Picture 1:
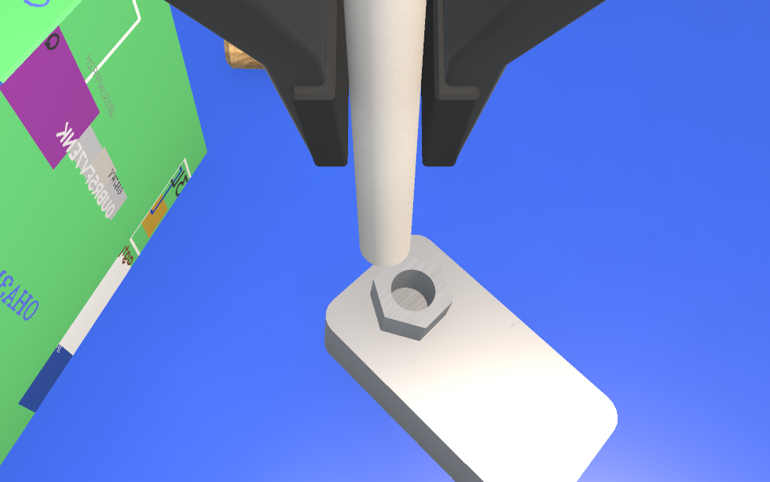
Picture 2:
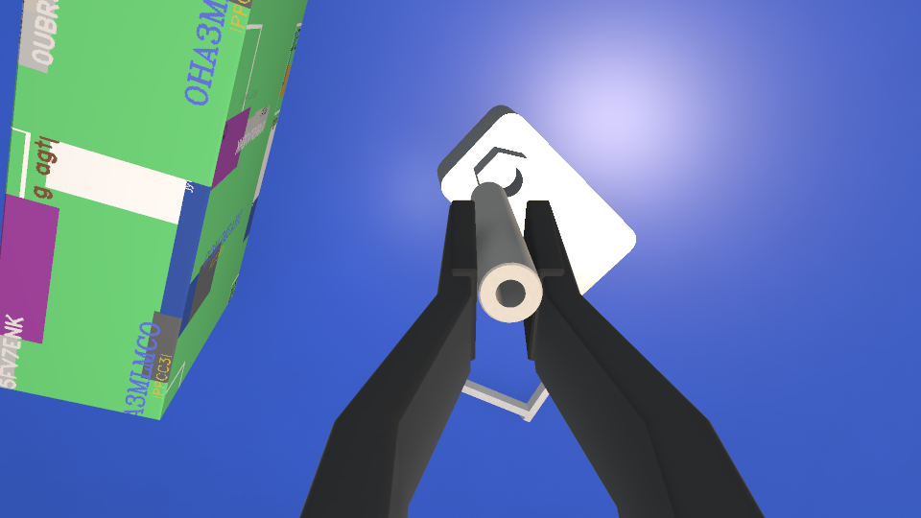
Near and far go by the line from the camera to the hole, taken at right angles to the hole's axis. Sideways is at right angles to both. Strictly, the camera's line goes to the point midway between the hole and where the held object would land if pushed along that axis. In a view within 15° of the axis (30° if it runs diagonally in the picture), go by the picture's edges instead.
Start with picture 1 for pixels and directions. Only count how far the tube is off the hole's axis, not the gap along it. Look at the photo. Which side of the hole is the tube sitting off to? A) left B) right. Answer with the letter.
A
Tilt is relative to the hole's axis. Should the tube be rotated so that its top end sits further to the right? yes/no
yes
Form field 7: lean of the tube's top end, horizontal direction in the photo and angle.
Left, 7°
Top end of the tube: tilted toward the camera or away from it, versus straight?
Away
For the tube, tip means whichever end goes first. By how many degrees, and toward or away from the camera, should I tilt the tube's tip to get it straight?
3 degrees, away from the camera.
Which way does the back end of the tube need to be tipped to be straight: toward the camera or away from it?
The back end needs to be tipped toward the camera.
